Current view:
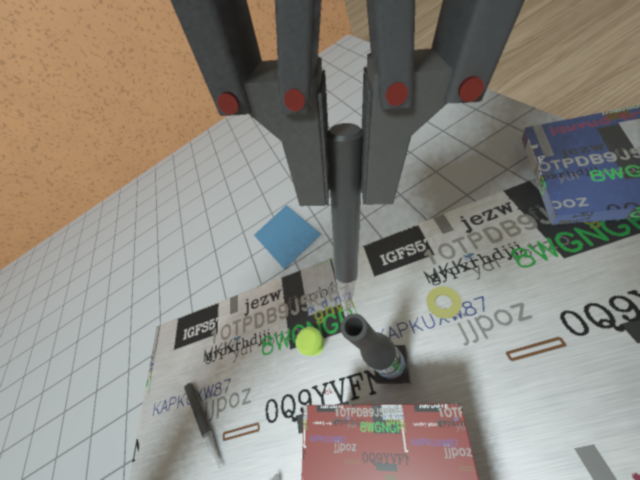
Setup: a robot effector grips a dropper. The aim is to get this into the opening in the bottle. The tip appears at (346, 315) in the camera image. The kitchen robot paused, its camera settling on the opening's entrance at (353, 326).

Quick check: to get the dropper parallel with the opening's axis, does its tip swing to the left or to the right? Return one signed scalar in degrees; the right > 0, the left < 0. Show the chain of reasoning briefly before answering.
Tip at (346, 315)
50 mm back along its center line: (346, 254)
If it were straight, that would be at (310, 277)
The difference has a component of 34.4 px to the right
At about 2.34 px/mm, that's 34.4 / 2.34 = 14.7 mm
Its tail end leans asin(14.7 / 50) = 17° that way, so its tip points to the left
=> +17
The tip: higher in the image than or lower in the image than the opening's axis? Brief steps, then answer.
Tip at (346, 315), opening at (353, 326)
Gap along the axis ≈ 16.1 mm
Pushed straight in, it lands at (354, 323)
Its miss has a component of 2.9 px toward the top of the picture
Scale that way ≈ 1.71 px/mm
Offset = 2.9 / 1.71 = 1.7 mm
=> Higher
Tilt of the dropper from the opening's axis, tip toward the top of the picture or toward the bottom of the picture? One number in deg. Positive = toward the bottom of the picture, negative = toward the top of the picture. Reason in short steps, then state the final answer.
Tip at (346, 315)
50 mm back along its center line: (346, 254)
If it were straight, that would be at (310, 277)
The difference has a component of 19.7 px toward the top of the picture
At about 2.17 px/mm, that's 19.7 / 2.17 = 9.1 mm
Its tail end leans asin(9.1 / 50) = 10° that way, so its tip points toward the bottom of the picture
=> +10
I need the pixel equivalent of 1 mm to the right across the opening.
1.7
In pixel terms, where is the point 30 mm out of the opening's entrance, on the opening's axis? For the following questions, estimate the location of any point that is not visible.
(337, 310)
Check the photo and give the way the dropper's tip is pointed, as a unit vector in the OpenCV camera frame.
[0.07, 0.70, 0.71]
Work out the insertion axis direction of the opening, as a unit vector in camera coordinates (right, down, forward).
[0.37, 0.52, 0.77]
